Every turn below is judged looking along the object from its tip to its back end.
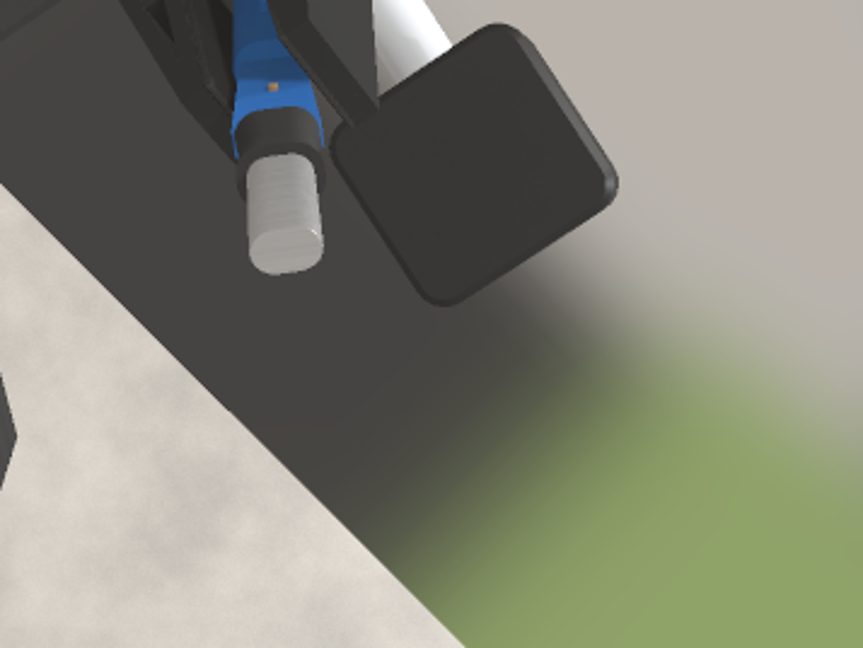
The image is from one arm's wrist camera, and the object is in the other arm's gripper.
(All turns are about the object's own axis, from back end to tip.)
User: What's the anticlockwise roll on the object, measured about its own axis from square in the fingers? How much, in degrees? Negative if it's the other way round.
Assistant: -27

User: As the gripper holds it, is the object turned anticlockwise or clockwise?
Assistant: clockwise

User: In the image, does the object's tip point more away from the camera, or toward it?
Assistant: toward
